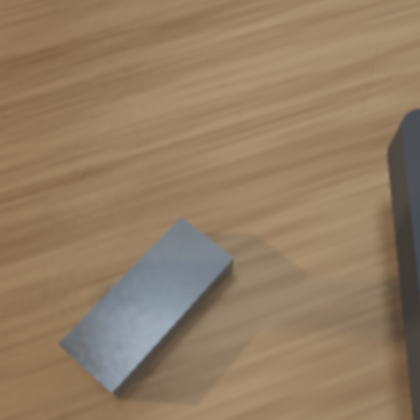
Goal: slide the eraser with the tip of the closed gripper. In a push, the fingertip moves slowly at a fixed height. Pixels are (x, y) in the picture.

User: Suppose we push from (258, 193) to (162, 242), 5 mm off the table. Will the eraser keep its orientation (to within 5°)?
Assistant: No.
